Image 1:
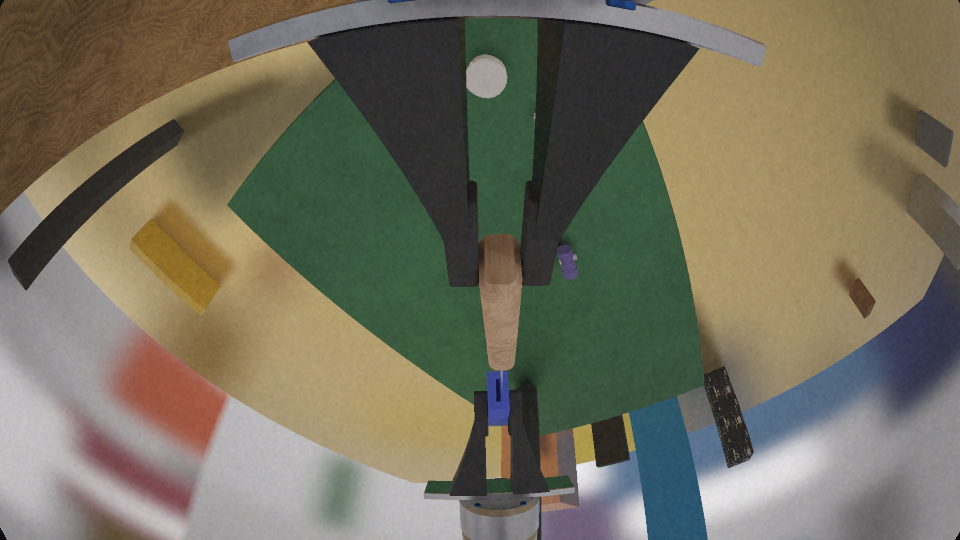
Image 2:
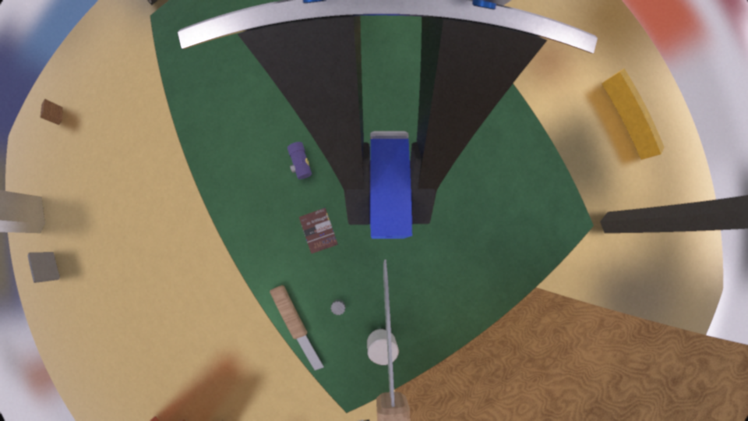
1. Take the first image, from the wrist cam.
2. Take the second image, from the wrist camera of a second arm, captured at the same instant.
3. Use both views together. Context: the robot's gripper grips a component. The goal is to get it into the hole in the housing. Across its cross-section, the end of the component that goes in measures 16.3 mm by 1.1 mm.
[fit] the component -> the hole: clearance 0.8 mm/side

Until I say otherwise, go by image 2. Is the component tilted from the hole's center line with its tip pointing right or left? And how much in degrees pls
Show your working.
Tip at (384,262)
50 mm back along its center line: (390,374)
If it were straight, that would be at (384,367)
The difference has a component of 5.9 px right
At about 2.27 px/mm, that's 5.9 / 2.27 = 2.6 mm
Its rear end leans asin(2.6 / 50) = 3° that way, so its tip points left
=> Left, 3 degrees

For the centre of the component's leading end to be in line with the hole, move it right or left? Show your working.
Tip at (384,262), hole at (389,237)
Gap along the axis ≈ 10.7 mm
Pushed straight in, it lands at (384,237)
Its miss has a component of 5.3 px left
Scale that way ≈ 2.32 px/mm
Offset = 5.3 / 2.32 = 2.3 mm
=> Right

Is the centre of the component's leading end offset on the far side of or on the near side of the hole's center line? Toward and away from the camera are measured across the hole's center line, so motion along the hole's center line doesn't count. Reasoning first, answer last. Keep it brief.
Image 2: tip at (384,262), hole at (389,237)
Image 1: tip at (501,381), hole at (498,389)
Let g be the gap along the axis, d the offset away from image 2's camera, and s the offset to the right in image 2
s ≈ -2.3 mm
In image 2 it looks 10.7 mm out along the axis: 1.0 g + 0.03 d = 10.7
In image 1 it looks 6.4 mm out along the axis: 0.4 g + 0.91 d - 0.13 s = 6.4
Solving: g = 10.6 mm, d = 2.0 mm
=> Far side

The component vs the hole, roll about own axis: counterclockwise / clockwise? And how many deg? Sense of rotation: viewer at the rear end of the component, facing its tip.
Clockwise, 1 degree

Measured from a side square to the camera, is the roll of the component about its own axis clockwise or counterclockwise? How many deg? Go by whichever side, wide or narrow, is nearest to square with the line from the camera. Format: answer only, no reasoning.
Clockwise, 2 degrees

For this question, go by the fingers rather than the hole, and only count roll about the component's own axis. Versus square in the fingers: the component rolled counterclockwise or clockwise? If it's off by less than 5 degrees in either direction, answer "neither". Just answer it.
neither

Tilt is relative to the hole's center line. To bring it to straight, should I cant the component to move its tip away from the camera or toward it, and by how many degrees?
Tip toward the camera, 10°

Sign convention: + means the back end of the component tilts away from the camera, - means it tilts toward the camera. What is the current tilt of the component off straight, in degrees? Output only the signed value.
-10
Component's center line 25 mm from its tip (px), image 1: (501,370)
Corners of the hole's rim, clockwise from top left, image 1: (495,378), (499,378), (500,401), (496,401)
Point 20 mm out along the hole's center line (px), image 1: (498,378)
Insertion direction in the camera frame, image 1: [0.02, 0.70, 0.72]
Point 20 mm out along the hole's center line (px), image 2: (389,283)
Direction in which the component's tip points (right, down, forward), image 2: [-0.05, -0.95, 0.31]
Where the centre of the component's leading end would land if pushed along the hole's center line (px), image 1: (501,387)
